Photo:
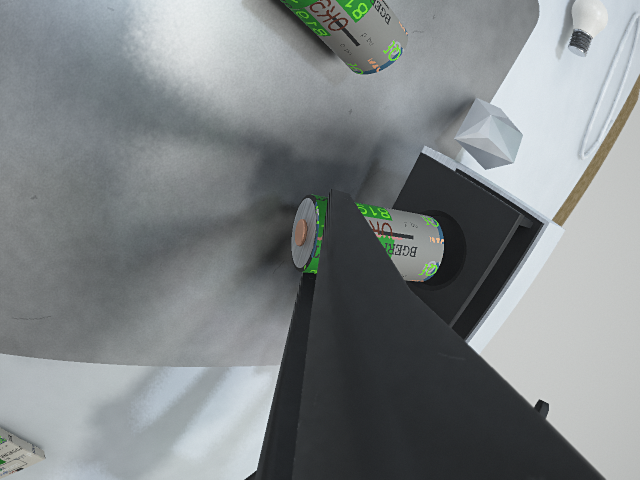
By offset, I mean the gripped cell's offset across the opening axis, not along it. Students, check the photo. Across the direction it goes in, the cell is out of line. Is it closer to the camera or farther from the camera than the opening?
Farther
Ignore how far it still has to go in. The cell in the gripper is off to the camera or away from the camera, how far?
Away from the camera, 1 mm.
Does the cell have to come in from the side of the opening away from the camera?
Yes
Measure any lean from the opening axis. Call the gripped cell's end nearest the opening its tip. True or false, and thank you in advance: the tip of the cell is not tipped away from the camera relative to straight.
True
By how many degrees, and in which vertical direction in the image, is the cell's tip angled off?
3° down
